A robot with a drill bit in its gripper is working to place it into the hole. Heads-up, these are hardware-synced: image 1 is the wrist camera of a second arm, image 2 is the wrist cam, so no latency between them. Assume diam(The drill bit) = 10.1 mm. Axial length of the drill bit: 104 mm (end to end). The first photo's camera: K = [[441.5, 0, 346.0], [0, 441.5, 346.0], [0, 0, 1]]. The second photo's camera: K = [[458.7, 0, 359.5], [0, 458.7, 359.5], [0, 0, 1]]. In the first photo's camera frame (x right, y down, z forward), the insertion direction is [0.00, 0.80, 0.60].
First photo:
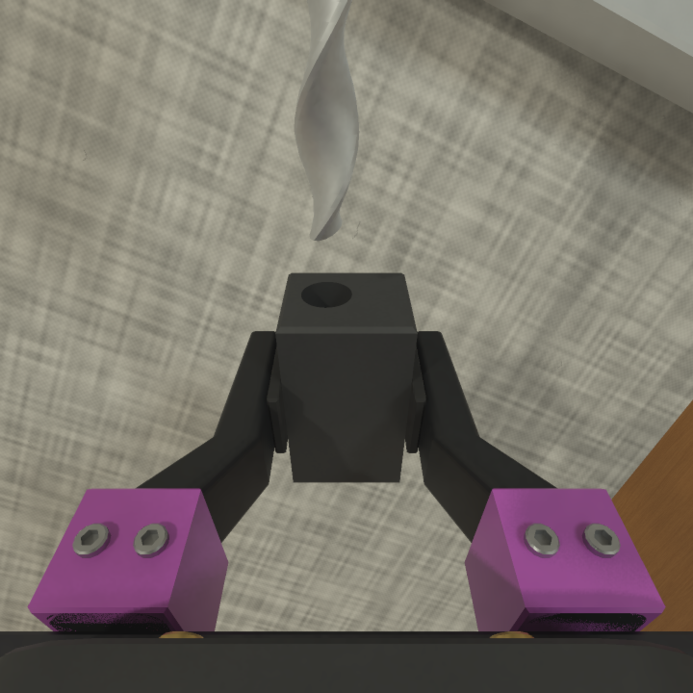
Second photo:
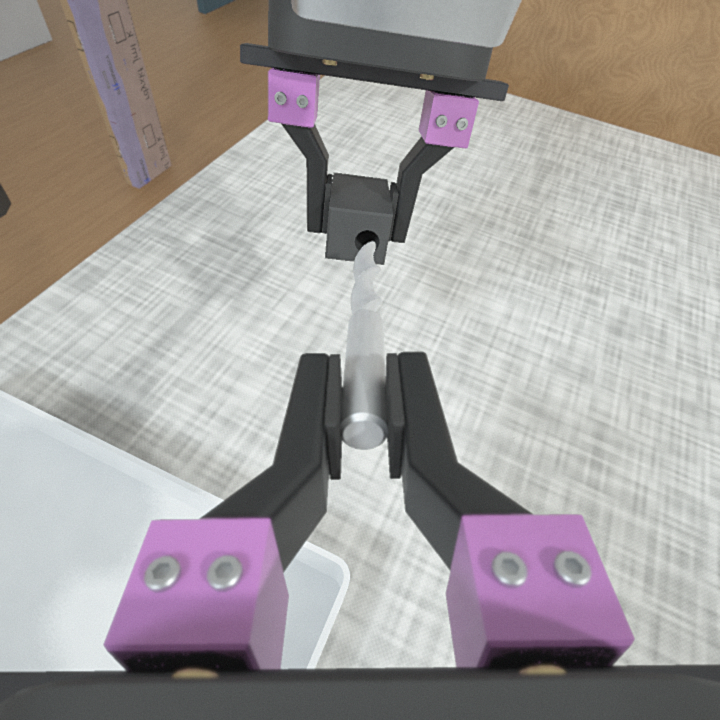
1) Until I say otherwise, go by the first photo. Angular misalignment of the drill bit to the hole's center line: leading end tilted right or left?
left
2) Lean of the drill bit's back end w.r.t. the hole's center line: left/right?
right
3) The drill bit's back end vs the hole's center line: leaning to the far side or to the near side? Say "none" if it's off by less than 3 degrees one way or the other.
near side
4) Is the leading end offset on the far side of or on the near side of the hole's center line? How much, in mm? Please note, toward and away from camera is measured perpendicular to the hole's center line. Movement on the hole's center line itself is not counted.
near side, 2.4 mm
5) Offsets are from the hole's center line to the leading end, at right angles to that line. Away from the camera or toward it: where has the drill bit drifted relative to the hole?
Toward it
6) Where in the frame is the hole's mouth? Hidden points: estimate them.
(326, 294)
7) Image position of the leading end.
(326, 228)
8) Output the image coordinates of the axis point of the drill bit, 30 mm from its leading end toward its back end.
(327, 22)
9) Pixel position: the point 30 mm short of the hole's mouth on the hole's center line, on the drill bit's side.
(321, 134)
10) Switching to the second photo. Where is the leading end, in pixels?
(367, 252)
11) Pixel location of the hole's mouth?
(367, 241)
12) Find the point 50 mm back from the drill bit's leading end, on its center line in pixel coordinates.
(366, 312)
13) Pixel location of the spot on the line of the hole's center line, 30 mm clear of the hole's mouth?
(368, 276)
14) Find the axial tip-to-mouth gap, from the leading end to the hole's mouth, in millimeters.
15.0 mm
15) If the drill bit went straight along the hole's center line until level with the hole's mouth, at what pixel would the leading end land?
(366, 236)
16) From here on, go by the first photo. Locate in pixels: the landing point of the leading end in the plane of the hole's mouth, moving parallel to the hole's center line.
(328, 300)
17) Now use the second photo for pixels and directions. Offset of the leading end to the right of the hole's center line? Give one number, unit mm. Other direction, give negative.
0.0
